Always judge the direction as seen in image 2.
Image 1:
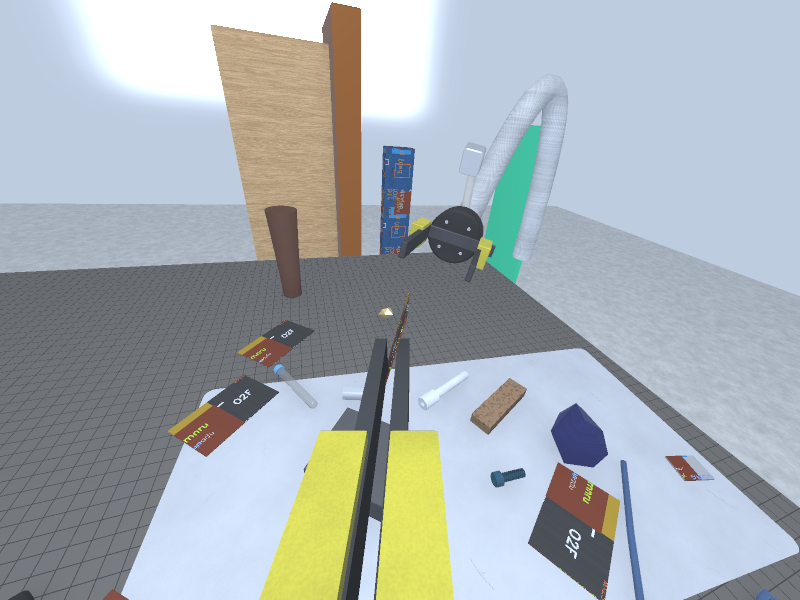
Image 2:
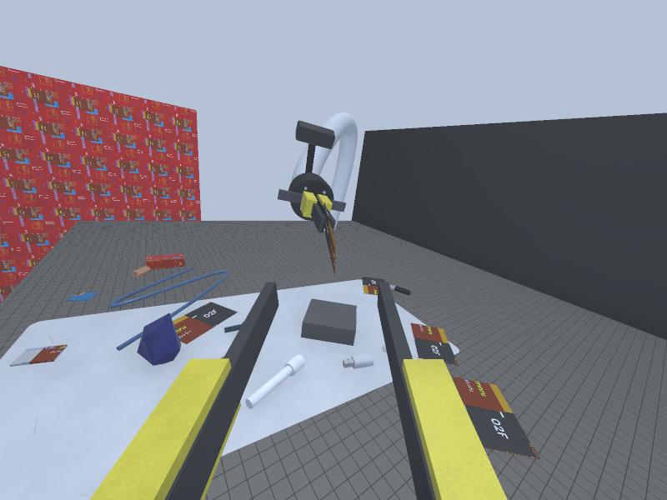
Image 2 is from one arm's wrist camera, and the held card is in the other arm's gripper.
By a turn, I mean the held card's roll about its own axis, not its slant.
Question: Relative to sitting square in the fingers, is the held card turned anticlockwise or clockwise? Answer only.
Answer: Anticlockwise
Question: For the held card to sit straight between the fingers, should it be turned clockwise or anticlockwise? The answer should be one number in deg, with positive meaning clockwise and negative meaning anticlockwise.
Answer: +18
